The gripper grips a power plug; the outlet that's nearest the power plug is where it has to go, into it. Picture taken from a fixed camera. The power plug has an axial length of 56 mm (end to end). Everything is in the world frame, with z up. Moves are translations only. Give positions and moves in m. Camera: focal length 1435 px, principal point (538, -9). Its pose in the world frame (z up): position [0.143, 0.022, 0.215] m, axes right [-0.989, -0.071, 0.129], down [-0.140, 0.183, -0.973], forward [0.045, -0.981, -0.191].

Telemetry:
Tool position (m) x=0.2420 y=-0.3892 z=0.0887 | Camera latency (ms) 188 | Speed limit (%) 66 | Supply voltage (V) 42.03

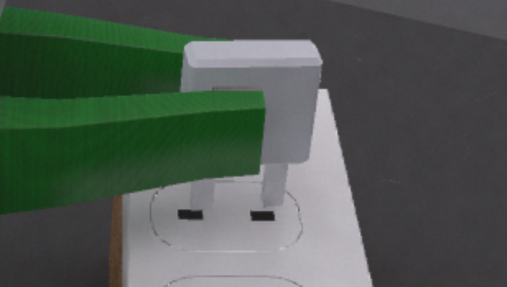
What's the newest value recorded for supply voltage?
42.03 V
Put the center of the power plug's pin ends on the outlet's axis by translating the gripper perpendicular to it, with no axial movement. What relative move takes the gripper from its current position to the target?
x=0.0018 y=0.0032 z=-0.0006
